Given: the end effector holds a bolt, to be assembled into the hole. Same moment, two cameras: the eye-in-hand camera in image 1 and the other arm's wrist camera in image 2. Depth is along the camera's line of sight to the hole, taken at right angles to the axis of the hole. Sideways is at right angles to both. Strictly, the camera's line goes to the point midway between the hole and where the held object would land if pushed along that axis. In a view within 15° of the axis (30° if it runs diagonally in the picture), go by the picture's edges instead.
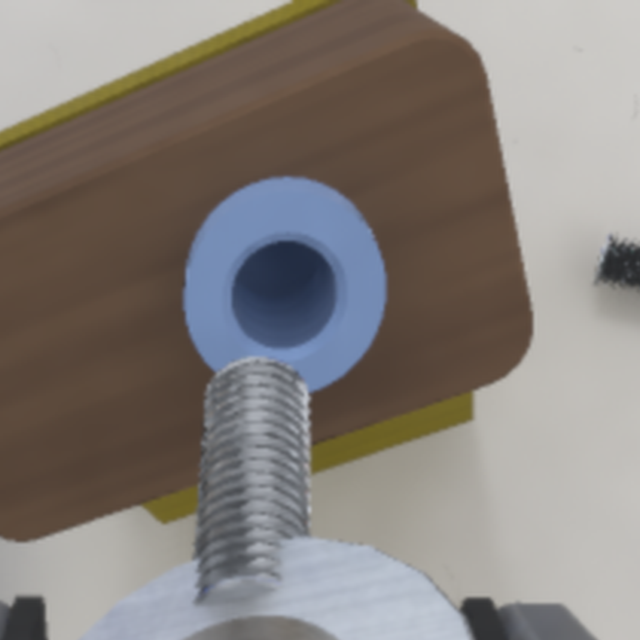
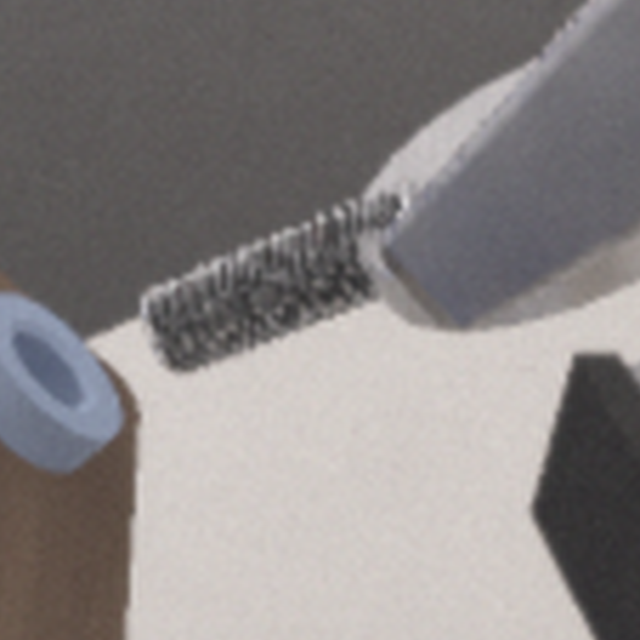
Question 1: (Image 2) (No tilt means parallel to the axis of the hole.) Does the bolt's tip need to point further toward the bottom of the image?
Yes
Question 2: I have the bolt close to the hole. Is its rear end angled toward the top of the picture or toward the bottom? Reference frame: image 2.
Bottom
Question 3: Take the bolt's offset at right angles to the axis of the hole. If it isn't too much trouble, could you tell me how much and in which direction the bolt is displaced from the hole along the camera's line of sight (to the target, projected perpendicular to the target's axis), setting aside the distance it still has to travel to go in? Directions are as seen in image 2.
3.1 mm toward the camera
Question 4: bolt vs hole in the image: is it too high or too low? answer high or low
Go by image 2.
low
